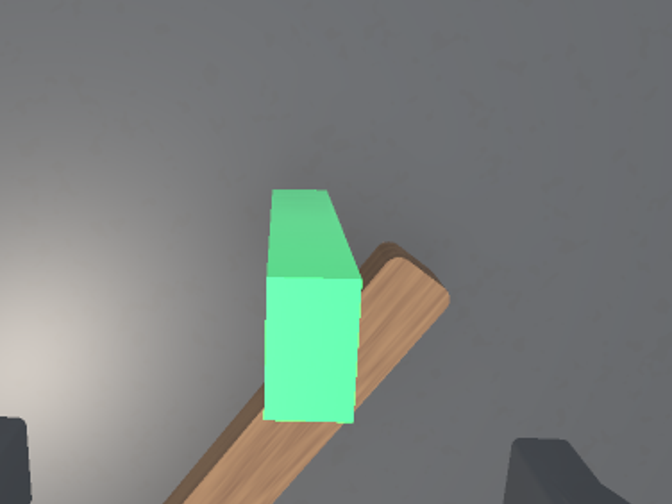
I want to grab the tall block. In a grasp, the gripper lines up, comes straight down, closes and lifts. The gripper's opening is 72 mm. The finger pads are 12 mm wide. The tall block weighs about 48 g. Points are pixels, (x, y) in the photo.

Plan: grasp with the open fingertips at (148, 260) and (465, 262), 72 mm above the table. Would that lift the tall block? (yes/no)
yes
